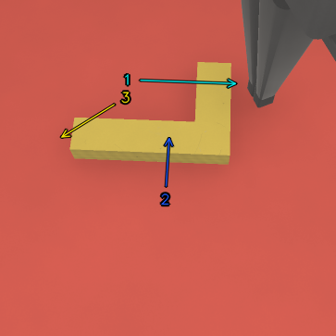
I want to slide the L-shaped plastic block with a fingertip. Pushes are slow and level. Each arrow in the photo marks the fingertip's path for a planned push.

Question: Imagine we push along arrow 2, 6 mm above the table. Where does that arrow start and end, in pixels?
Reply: From (166, 186) to (169, 138)

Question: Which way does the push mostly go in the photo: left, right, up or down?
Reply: up

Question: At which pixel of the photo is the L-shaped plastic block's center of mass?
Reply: (171, 127)

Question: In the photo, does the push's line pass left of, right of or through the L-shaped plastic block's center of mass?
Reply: Through it

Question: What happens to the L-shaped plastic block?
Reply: It slides along with almost no turn.
